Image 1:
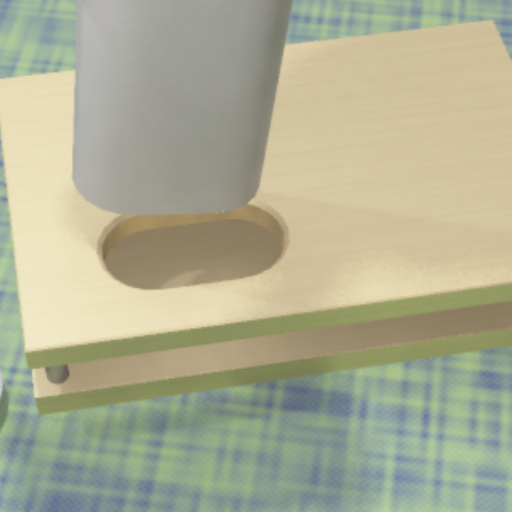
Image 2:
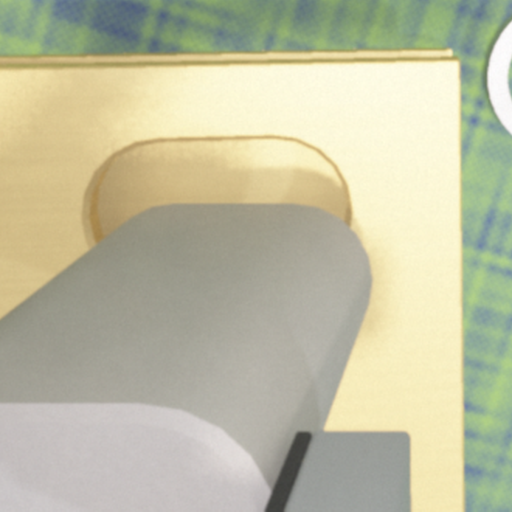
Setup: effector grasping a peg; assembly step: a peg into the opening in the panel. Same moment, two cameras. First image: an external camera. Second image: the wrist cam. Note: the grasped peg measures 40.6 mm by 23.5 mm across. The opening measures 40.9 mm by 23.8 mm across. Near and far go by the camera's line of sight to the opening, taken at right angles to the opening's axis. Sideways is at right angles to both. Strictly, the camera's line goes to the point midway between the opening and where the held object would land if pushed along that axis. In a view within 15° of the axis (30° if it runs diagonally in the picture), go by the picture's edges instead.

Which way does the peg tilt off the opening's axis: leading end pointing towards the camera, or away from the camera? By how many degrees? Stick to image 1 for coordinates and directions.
2° towards

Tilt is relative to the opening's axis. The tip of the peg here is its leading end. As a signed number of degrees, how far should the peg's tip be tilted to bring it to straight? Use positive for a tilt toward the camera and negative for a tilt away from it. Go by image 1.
-2°

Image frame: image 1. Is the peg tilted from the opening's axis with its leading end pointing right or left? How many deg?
8° left

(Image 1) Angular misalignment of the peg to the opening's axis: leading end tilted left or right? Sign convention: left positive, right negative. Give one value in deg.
8

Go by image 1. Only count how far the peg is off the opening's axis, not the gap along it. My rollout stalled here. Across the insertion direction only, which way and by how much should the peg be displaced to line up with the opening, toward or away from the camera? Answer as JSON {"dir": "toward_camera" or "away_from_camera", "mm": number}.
{"dir": "toward_camera", "mm": 6}

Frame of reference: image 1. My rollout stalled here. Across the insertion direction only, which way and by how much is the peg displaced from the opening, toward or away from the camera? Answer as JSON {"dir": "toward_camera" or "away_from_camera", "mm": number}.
{"dir": "away_from_camera", "mm": 6}

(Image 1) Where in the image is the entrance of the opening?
(193, 241)

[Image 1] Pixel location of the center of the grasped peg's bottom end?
(166, 181)

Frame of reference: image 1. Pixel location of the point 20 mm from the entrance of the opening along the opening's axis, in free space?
(190, 173)

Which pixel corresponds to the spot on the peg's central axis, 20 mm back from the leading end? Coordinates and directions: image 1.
(174, 104)

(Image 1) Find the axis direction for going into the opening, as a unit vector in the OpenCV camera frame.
[0.00, 0.57, 0.82]

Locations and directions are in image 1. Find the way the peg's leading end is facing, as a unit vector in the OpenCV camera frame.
[-0.13, 0.60, 0.79]

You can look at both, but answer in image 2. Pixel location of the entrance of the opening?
(219, 214)

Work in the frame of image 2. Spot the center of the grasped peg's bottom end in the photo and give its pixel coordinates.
(239, 276)

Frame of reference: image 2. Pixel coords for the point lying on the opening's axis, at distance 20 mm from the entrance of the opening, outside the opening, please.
(200, 248)

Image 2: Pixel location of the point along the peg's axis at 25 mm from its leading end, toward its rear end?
(190, 341)

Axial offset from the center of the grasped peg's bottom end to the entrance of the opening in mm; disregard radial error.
13 mm

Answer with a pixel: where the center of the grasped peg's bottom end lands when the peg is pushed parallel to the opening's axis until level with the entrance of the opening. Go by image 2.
(248, 253)

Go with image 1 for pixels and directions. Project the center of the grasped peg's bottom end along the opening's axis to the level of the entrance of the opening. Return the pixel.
(169, 223)
